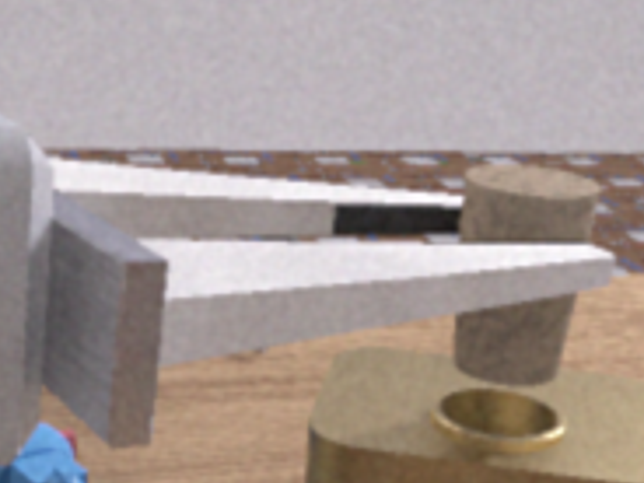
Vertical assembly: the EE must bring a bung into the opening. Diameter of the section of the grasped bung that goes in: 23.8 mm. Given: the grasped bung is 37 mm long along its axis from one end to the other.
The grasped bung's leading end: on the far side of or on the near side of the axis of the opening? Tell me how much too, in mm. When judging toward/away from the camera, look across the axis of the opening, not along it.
0.0 mm
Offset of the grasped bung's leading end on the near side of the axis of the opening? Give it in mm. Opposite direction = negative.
0.0
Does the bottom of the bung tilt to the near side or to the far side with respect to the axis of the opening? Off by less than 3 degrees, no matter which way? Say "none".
none
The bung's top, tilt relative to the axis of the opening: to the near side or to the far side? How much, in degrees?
Near side, 0.1 degrees
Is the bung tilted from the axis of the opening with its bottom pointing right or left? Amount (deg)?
Right, 0.1 degrees
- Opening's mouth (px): [498, 411]
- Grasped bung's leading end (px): [505, 366]
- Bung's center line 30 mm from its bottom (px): [526, 218]
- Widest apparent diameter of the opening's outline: 121 px
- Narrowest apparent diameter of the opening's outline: 46 px
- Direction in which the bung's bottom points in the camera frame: [-0.08, 0.90, 0.44]
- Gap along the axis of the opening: 9.9 mm
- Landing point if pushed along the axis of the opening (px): [498, 411]
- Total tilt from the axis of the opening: 0.1 degrees
